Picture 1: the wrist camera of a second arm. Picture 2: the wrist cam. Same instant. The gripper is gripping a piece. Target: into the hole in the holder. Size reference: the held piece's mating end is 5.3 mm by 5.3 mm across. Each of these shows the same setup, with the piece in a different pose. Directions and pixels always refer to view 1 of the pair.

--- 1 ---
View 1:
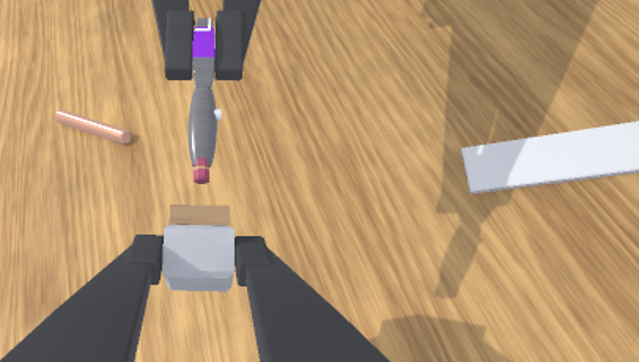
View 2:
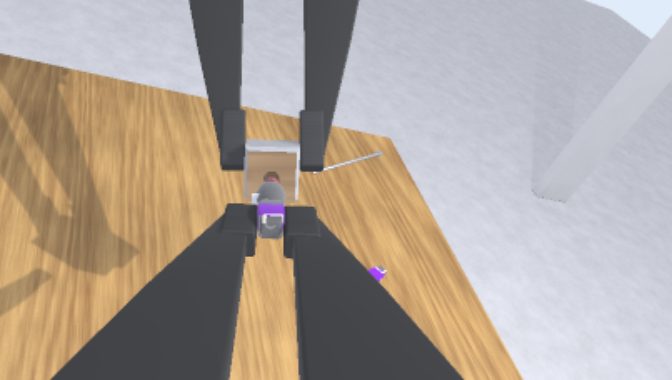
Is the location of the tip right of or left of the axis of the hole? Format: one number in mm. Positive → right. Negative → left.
0.0
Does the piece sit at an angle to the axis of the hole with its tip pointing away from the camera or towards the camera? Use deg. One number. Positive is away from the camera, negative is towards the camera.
+4
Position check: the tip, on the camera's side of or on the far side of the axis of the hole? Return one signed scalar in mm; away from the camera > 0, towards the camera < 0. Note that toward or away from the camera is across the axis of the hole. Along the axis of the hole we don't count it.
-1.5

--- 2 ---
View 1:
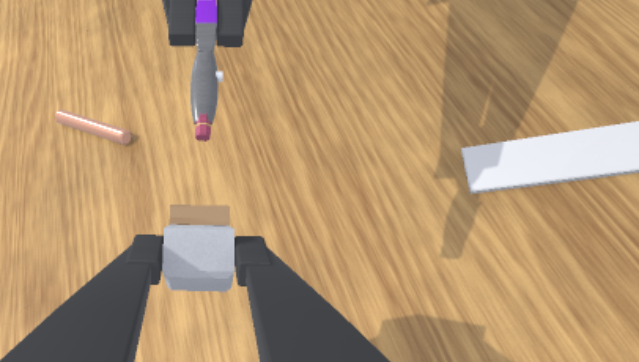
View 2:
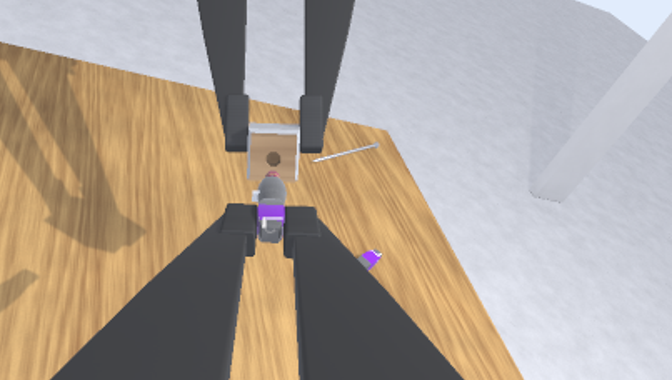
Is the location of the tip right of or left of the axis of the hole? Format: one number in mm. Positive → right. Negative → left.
0.0
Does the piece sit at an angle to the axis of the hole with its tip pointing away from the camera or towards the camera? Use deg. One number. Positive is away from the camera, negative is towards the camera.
0
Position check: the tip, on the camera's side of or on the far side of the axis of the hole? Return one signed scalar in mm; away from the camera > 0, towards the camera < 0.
0.0
